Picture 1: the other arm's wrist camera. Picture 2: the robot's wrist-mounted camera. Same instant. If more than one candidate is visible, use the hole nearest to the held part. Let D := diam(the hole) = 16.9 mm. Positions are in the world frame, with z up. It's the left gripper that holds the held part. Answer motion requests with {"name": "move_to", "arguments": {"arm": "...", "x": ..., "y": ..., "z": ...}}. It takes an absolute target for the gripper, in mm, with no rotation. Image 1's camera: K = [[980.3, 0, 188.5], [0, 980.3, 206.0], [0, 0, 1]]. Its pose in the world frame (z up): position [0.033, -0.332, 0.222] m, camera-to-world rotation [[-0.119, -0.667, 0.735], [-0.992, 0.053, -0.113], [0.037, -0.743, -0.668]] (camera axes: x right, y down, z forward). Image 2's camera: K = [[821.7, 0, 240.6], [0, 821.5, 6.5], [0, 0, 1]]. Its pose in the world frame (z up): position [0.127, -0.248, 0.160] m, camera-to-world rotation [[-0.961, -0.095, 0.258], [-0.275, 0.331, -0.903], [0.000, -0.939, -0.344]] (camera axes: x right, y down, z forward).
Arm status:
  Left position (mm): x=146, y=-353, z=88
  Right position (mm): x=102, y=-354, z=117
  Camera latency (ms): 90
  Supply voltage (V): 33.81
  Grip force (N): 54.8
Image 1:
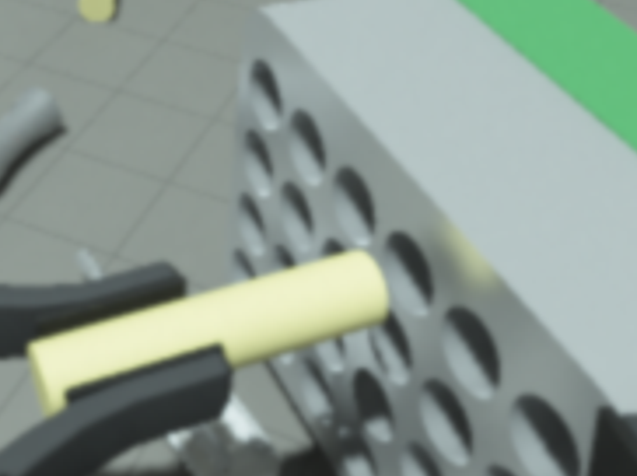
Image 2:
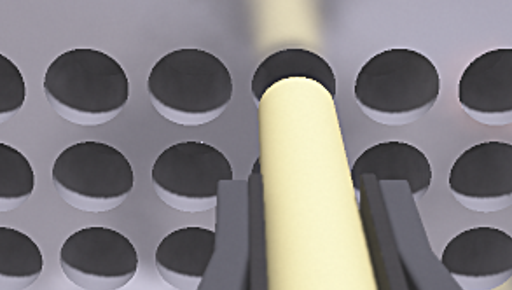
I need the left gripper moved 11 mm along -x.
{"name": "move_to", "arguments": {"arm": "left", "x": 135, "y": -353, "z": 88}}
